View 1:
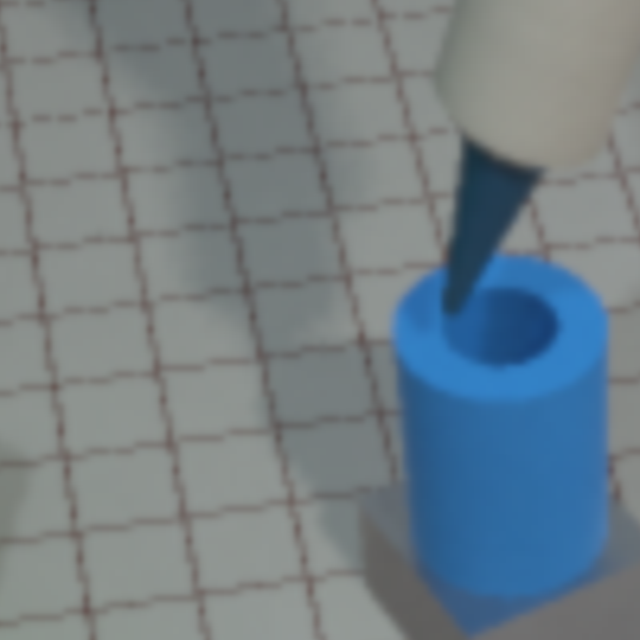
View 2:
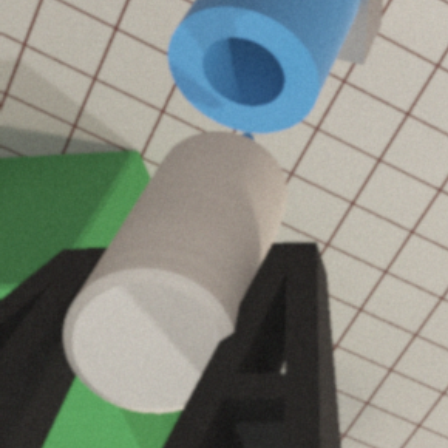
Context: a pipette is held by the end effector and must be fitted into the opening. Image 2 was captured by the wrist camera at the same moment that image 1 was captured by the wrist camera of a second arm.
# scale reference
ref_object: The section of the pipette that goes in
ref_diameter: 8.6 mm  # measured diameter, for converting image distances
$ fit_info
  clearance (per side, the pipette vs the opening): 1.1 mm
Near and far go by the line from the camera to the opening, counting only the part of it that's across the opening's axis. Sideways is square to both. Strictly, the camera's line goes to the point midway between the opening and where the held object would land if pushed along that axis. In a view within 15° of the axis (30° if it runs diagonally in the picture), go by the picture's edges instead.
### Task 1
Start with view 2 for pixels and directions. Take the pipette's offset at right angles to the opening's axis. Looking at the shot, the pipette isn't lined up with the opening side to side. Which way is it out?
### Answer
Right

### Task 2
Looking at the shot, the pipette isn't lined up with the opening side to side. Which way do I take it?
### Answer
Left

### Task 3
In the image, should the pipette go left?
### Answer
Yes

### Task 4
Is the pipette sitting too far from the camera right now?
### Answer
Yes

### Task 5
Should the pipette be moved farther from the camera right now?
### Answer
No

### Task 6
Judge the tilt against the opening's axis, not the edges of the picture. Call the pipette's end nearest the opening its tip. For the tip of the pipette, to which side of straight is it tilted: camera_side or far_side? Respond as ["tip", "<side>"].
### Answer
["tip", "far_side"]

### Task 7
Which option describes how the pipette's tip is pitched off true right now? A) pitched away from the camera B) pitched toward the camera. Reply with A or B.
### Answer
A
